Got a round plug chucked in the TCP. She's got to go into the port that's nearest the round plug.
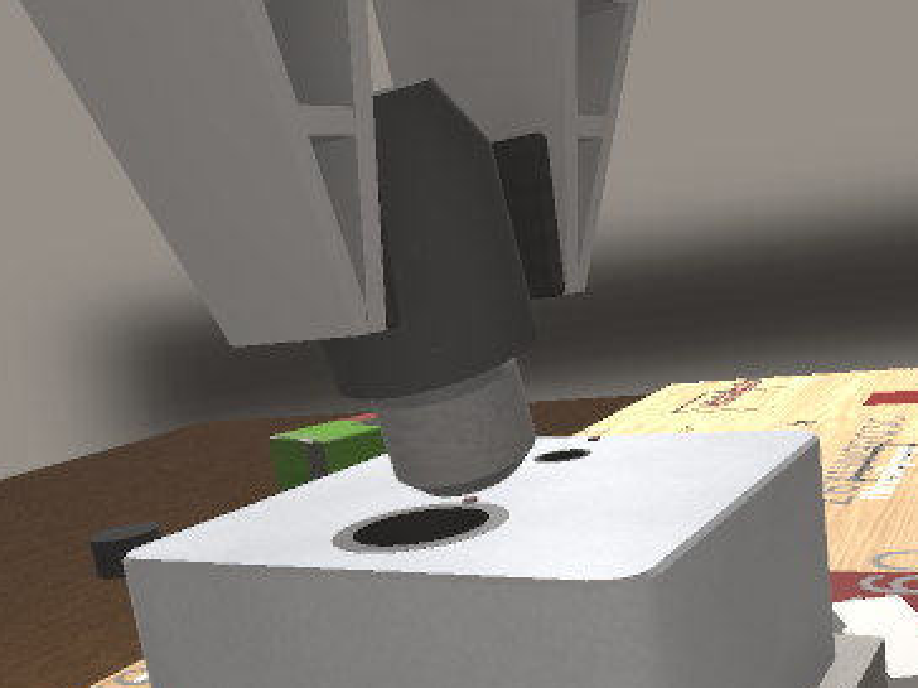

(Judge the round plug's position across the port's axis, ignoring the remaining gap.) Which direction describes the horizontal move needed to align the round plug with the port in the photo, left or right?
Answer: Left
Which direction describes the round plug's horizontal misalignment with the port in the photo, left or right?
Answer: Right
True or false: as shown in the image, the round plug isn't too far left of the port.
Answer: True
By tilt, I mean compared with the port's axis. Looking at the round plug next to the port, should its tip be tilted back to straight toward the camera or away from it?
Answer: Its tip should be tilted back toward the camera.
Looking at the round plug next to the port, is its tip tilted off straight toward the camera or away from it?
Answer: Its tip is tilted off away from the camera.
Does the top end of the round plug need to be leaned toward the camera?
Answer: No
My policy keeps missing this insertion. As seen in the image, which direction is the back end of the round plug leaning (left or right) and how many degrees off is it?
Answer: Left, 8 degrees
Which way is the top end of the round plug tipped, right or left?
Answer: It's tipped left.
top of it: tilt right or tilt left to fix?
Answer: right
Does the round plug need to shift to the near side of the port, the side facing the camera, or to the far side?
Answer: far
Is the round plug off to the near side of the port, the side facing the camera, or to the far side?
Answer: near
